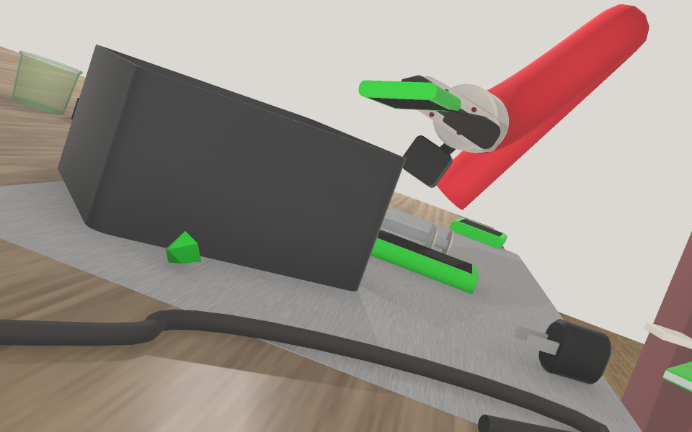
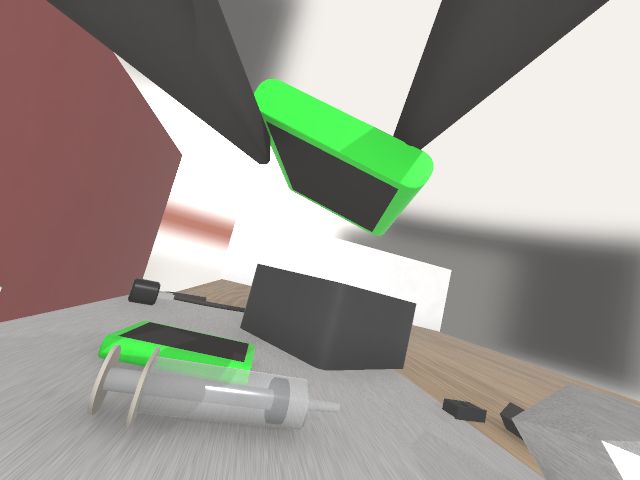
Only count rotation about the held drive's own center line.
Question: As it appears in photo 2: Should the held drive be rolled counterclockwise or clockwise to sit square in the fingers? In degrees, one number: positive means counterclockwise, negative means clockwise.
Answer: +29
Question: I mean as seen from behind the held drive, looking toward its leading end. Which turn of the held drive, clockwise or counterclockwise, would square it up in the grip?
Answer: Counterclockwise
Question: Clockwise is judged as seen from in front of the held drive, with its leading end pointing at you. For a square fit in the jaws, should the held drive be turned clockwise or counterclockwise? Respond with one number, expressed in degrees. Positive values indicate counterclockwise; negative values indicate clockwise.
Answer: -29
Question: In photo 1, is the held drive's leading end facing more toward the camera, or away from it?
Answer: Toward
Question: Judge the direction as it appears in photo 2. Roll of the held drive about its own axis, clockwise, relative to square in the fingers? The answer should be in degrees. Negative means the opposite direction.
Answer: +29
